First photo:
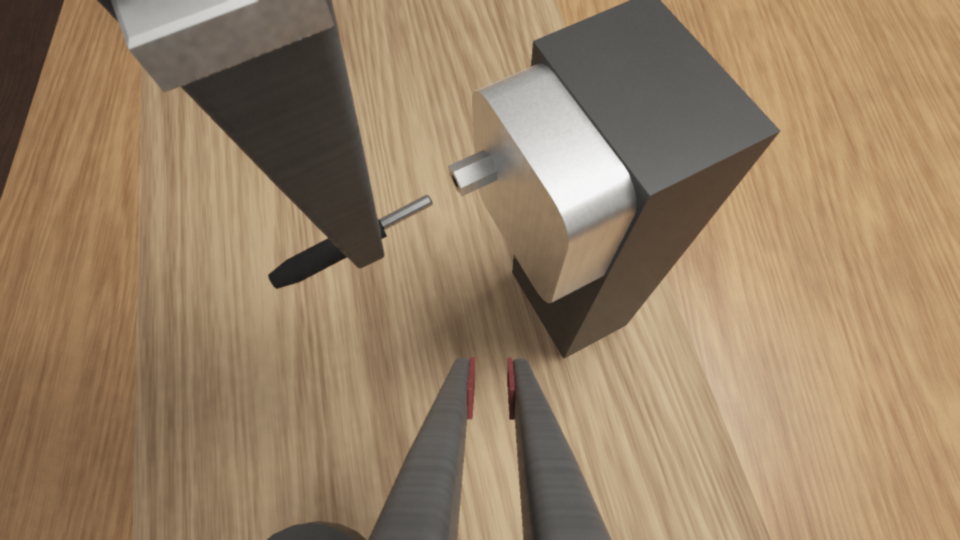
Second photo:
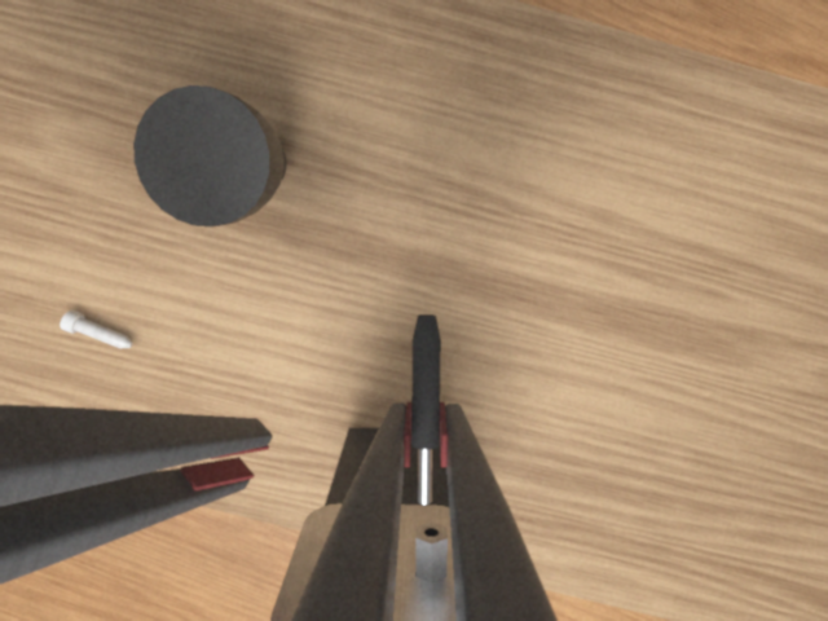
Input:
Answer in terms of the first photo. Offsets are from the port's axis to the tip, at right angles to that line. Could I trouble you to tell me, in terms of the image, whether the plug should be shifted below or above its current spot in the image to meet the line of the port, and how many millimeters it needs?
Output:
Above, 2 mm
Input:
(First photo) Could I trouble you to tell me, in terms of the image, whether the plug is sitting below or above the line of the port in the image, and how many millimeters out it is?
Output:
Below, 2 mm
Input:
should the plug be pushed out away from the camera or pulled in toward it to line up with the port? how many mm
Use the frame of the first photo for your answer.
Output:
pushed out away from the camera, 1 mm
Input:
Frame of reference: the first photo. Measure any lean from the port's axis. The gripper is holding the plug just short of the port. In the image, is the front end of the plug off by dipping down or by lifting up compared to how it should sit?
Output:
up
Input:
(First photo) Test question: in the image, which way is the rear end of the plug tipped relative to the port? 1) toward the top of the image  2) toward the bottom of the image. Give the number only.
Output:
2
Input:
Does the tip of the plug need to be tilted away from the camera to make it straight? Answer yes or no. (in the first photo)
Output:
yes
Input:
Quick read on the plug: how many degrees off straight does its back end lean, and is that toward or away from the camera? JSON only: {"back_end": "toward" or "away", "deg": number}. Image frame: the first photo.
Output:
{"back_end": "away", "deg": 6}
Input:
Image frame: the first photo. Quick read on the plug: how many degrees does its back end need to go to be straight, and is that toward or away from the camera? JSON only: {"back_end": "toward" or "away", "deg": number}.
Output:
{"back_end": "toward", "deg": 6}
